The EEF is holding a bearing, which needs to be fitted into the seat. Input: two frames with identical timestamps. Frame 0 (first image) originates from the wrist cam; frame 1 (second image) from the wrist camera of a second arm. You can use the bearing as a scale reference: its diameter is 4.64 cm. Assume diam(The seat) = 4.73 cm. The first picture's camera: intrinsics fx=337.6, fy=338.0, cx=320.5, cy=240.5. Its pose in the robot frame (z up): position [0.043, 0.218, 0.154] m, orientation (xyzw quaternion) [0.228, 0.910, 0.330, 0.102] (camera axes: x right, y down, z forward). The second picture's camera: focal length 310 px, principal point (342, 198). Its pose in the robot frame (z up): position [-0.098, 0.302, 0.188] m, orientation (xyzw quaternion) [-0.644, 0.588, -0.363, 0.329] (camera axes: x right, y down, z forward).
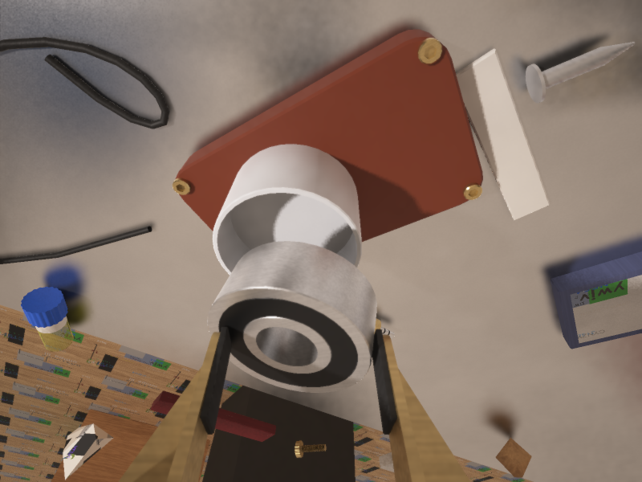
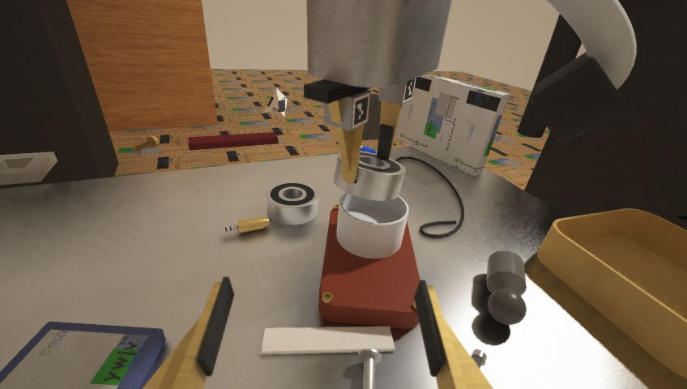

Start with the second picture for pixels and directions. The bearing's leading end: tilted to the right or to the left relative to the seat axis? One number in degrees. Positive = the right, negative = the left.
-6
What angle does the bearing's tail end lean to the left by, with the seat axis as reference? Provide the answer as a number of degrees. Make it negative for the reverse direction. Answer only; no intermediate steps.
-6
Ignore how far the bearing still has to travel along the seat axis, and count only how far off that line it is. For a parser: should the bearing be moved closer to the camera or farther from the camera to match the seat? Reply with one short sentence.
It should be moved farther from the camera.
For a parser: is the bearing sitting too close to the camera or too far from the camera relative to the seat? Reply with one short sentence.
It is too close to the camera.
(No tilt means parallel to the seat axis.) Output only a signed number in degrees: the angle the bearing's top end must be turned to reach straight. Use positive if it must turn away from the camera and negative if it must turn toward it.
-9
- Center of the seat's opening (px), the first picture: (287, 252)
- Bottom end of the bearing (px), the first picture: (302, 299)
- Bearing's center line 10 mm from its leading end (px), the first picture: (294, 324)
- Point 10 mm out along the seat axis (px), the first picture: (283, 273)
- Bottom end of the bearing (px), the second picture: (365, 185)
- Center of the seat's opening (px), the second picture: (374, 203)
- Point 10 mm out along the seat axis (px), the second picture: (375, 191)
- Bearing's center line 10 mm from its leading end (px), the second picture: (369, 172)
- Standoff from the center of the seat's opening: 16 mm
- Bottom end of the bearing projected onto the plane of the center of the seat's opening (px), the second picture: (363, 204)
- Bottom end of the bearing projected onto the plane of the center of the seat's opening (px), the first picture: (306, 264)
